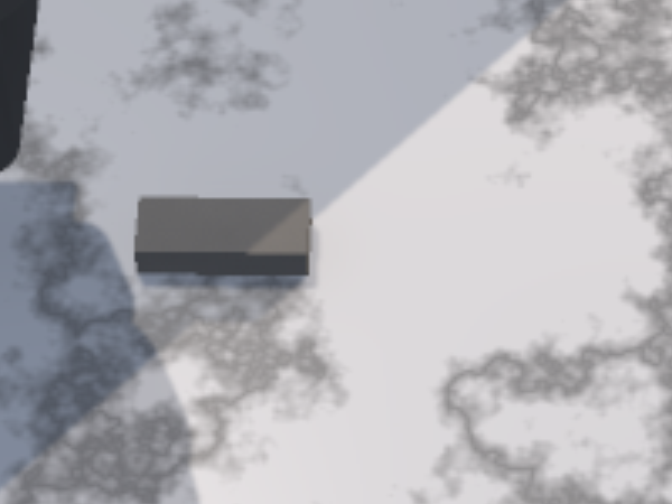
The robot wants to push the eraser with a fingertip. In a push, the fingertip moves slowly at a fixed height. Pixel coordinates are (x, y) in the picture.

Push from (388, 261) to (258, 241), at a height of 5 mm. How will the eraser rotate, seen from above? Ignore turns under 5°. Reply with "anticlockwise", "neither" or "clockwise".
neither
